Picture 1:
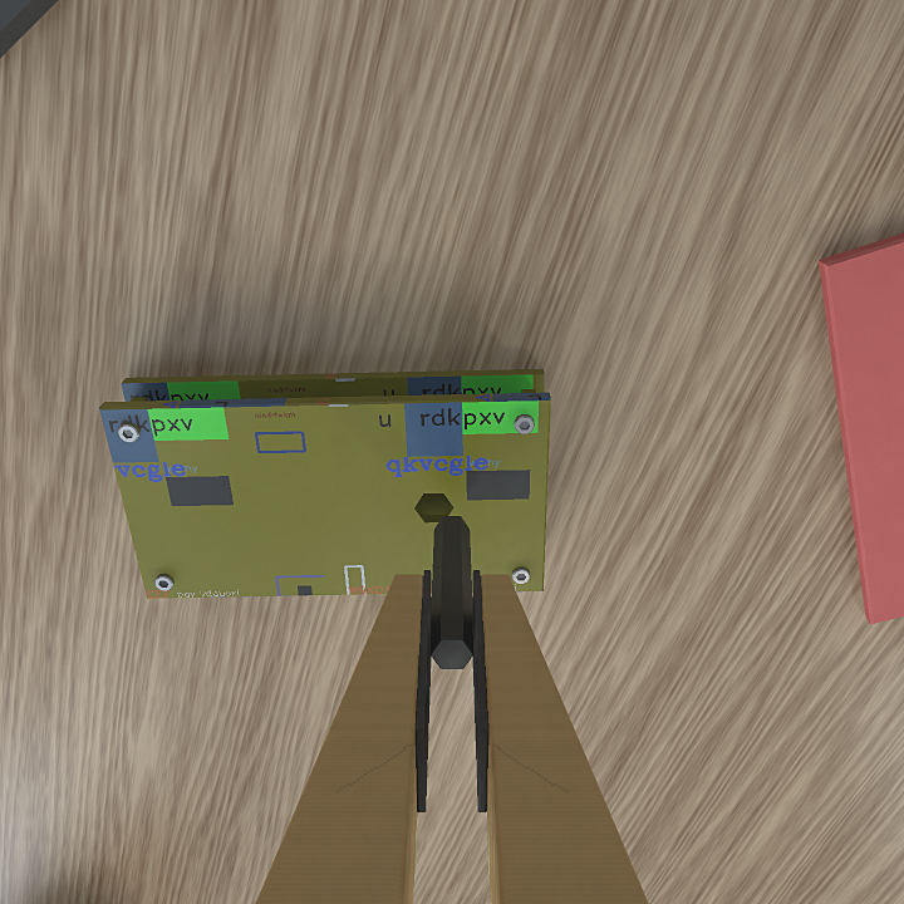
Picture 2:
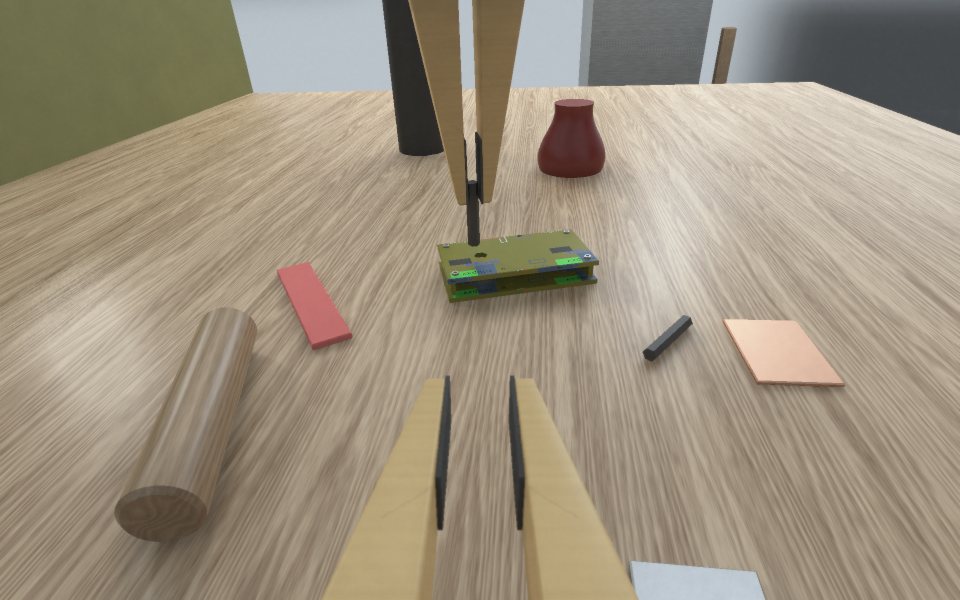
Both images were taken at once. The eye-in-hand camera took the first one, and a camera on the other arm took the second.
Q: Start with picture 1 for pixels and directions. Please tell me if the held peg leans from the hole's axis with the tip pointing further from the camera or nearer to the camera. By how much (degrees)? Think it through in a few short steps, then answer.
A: Tip at (452, 528)
30 mm back along its center line: (452, 615)
If it were straight, that would be at (452, 620)
The difference has a component of 5.0 px nearer to the camera
At about 4.33 px/mm, that's 5.0 / 4.33 = 1.2 mm
Its rear end leans asin(1.2 / 30) = 2° that way, so its tip points further from the camera
Answer: further, 2 deg

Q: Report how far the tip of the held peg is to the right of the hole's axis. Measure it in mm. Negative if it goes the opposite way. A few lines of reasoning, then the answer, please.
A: Tip at (452, 528), hole at (434, 508)
Gap along the axis ≈ 8.3 mm
Pushed straight in, it lands at (451, 508)
Its miss has a component of 17.8 px to the right
Scale that way ≈ 4.48 px/mm
Offset = 17.8 / 4.48 = 4.0 mm
Answer: 4.0
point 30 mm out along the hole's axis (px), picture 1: (431, 591)
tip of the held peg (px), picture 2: (474, 244)
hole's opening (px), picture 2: (480, 255)
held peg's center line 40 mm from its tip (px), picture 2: (471, 183)
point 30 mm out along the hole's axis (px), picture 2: (479, 211)
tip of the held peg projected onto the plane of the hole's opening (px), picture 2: (474, 256)
